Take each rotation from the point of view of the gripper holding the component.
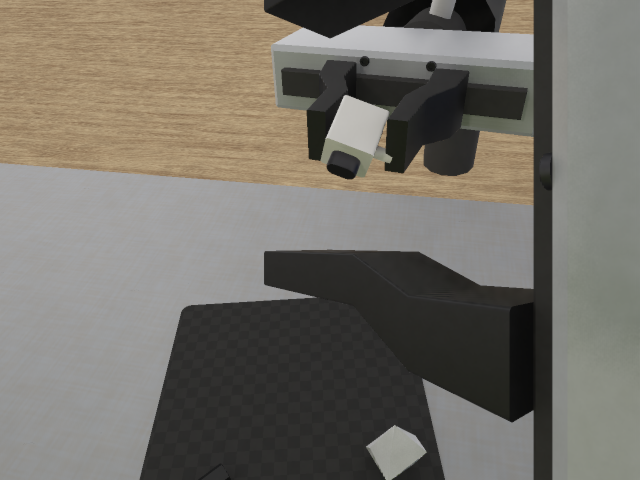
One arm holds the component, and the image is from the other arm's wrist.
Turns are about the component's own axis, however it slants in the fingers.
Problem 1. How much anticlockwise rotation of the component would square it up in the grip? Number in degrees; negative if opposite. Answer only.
-19
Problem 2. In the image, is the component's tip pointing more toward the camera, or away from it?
toward
